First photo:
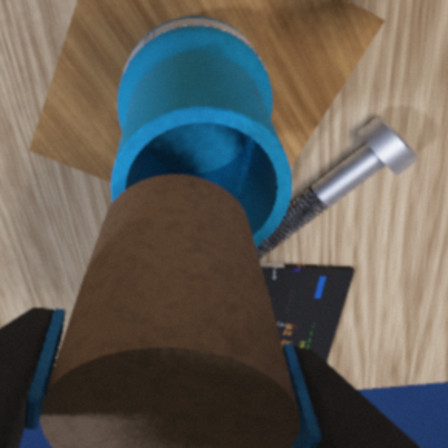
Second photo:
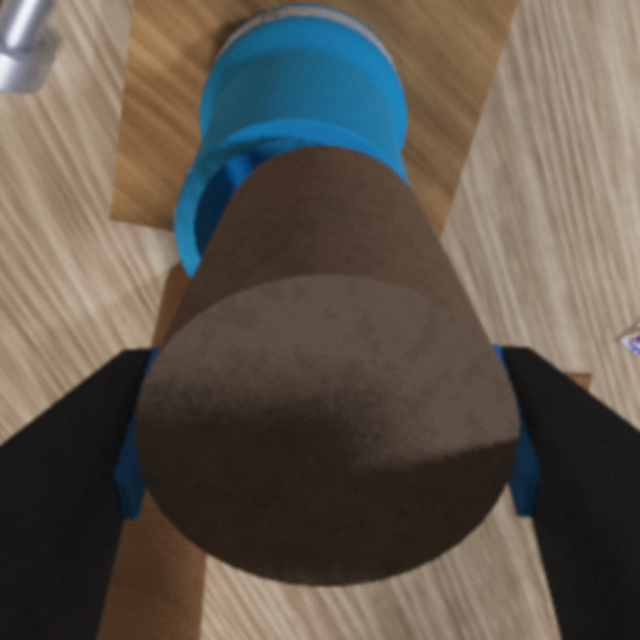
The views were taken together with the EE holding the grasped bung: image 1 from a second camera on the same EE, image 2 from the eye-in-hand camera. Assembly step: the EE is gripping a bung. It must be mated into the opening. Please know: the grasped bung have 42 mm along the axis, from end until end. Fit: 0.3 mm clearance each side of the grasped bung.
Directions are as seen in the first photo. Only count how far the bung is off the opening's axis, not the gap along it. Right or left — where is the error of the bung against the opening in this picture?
Left
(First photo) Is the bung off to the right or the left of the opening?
It's off to the left.
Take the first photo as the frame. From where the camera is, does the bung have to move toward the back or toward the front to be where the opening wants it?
front
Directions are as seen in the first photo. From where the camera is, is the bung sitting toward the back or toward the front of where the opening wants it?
back
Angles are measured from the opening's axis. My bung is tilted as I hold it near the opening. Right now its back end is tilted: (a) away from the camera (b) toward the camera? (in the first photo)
a
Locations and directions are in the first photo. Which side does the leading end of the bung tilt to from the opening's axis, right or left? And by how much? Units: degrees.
right, 1°
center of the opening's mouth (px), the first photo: (201, 193)
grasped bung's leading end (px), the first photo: (176, 237)
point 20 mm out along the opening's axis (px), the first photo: (205, 247)
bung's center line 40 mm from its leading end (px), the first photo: (169, 419)
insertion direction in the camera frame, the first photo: [0.02, -0.52, 0.86]
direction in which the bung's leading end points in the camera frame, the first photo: [0.03, -0.57, 0.82]
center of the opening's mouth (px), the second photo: (295, 234)
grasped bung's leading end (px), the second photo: (323, 242)
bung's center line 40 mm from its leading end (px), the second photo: (326, 432)
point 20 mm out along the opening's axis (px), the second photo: (290, 305)
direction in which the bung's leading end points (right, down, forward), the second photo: [0.00, -0.34, 0.94]
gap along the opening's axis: 11.2 mm
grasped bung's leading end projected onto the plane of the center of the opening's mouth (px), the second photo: (323, 207)
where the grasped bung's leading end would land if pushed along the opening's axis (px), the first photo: (176, 208)
